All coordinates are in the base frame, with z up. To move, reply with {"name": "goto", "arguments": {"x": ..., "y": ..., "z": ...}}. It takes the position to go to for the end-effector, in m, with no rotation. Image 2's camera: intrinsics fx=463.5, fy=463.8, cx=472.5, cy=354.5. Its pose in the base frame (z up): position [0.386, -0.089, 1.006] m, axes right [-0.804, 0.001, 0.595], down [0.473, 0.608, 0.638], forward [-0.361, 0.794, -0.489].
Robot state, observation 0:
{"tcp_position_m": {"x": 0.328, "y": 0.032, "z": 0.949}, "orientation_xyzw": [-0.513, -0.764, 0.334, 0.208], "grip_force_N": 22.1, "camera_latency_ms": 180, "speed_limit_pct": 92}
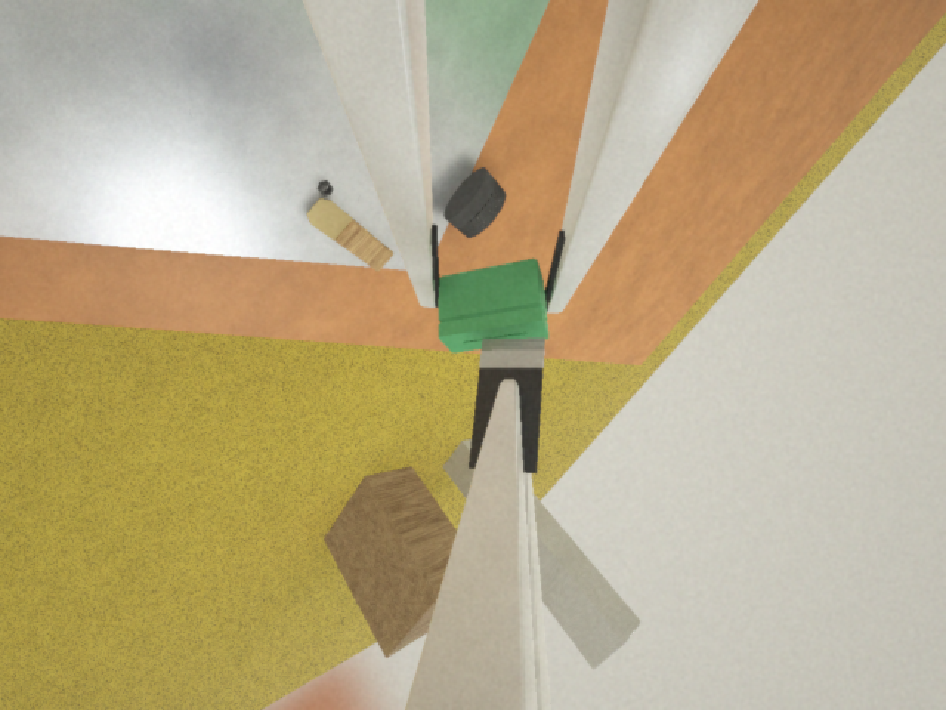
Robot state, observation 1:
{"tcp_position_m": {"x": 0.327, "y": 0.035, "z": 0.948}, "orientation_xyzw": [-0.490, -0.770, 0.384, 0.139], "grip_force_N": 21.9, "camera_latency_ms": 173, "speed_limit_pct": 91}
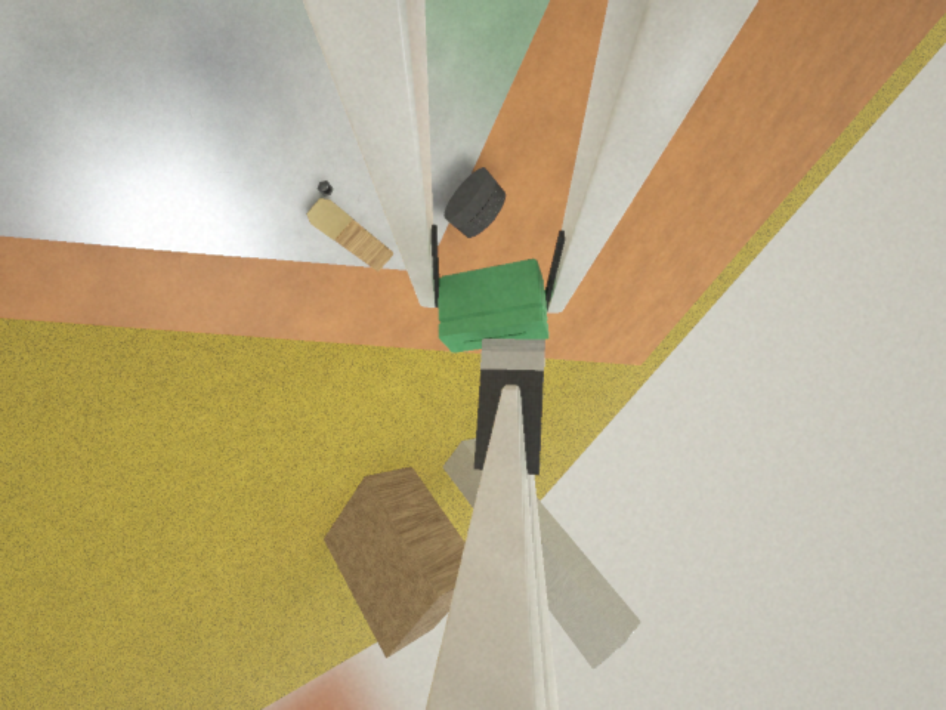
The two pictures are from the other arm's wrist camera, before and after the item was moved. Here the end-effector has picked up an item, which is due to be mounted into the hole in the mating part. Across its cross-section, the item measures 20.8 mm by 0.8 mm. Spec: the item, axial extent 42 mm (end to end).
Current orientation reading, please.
[-0.490, -0.770, 0.384, 0.139]

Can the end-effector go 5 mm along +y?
{"name": "goto", "arguments": {"x": 0.327, "y": 0.040, "z": 0.948}}
